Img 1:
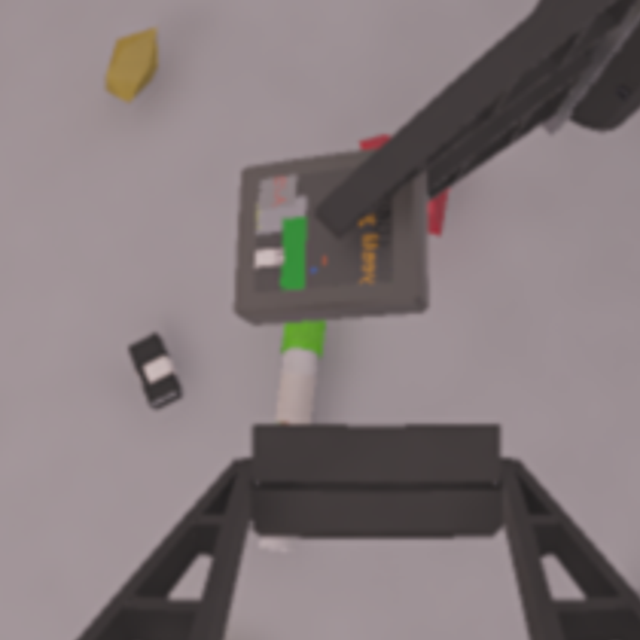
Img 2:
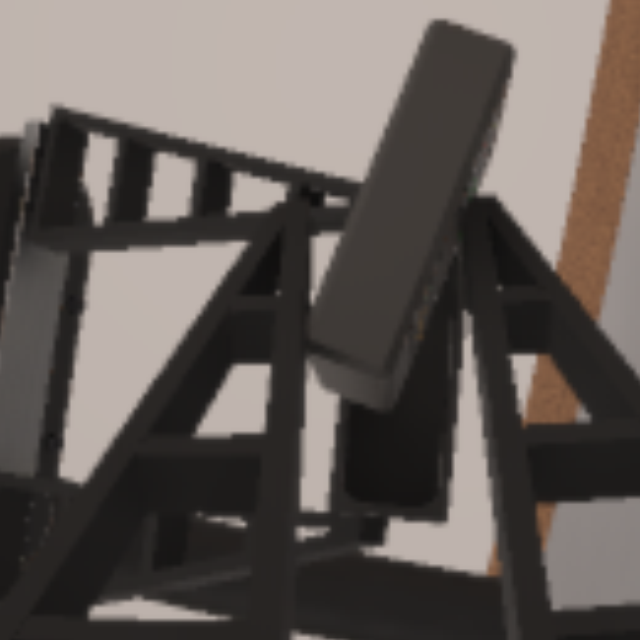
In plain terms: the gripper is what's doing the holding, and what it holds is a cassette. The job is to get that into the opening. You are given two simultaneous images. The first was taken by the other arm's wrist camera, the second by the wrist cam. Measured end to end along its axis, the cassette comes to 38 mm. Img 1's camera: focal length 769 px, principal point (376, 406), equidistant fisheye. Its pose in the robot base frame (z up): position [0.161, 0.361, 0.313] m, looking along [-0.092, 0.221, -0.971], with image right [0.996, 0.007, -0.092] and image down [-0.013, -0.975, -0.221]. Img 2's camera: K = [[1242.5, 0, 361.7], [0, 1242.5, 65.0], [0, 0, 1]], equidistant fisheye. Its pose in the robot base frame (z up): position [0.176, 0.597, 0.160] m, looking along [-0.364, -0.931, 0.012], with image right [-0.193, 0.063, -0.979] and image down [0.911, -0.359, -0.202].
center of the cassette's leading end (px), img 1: (329, 314)
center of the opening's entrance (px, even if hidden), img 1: (376, 429)
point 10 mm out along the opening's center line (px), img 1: (376, 385)
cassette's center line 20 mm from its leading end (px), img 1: (331, 232)
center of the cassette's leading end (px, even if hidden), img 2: (409, 261)
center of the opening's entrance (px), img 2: (402, 359)
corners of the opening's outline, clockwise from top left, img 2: (369, 214), (462, 222), (437, 509), (339, 500)
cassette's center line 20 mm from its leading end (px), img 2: (410, 227)
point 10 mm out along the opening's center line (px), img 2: (403, 350)
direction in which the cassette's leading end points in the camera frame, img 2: [0.03, 0.37, 0.93]
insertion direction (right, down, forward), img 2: [0.01, 0.37, 0.93]
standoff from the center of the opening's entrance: 26.1 mm
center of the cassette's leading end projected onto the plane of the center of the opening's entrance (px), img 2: (405, 296)
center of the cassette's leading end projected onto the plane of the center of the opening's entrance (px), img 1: (328, 429)
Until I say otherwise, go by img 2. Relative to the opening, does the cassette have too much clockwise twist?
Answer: Yes.
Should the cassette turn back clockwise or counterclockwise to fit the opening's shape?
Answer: counterclockwise
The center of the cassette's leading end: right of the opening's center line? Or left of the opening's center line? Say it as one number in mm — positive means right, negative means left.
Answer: +0.6
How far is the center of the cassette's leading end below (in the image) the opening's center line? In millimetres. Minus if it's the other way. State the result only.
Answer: -10.7
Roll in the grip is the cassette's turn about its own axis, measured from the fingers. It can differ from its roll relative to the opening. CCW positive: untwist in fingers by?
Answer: +23°
